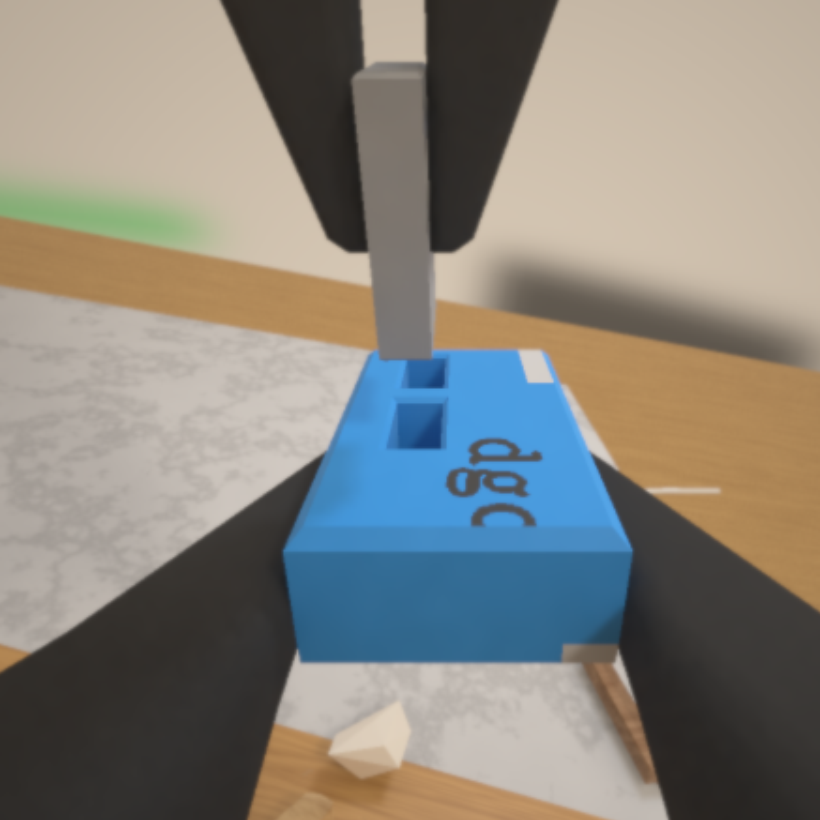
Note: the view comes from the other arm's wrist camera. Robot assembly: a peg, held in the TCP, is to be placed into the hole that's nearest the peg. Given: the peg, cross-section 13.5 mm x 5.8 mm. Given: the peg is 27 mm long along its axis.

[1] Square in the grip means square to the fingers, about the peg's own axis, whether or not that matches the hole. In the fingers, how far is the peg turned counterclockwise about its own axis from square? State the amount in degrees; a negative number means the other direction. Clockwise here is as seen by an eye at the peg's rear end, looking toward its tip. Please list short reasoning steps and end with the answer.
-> Across its tip, its midline runs from (389, 334) to (430, 333)
Square in the fingers, that would run from (389, 334) to (430, 333)
So it's rolled about 0°
Answer: 0
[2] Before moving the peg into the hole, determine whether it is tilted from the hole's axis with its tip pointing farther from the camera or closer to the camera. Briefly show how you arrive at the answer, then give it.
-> If it were straight, the peg would be seen about 73° from end-on
It's seen about 63° from end-on
Its rear end leans 73 - 63 = 10° closer to the camera, so its tip points farther from the camera
Answer: Farther
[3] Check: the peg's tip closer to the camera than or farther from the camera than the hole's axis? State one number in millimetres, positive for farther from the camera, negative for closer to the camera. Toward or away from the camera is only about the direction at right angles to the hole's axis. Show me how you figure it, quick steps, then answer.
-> Tip at (410, 333), hole at (416, 420)
Gap along the axis ≈ 12.9 mm
Pushed straight in, it lands at (413, 431)
Its miss has a component of 10.7 px closer to the camera
Scale that way ≈ 3.39 px/mm
Offset = 10.7 / 3.39 = 3.2 mm
Answer: -3.2
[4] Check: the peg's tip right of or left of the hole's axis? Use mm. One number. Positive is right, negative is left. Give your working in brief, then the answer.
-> Tip at (410, 333), hole at (416, 420)
Gap along the axis ≈ 12.9 mm
Pushed straight in, it lands at (413, 431)
Its miss has a component of 3.5 px left
Scale that way ≈ 7.71 px/mm
Offset = 3.5 / 7.71 = 0.5 mm
Answer: -0.5
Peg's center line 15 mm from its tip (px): (402, 204)
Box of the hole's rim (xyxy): [384, 398, 443, 446]
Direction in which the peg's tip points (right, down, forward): [0.01, 0.83, 0.56]
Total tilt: 10 degrees
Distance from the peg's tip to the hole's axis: 3.2 mm
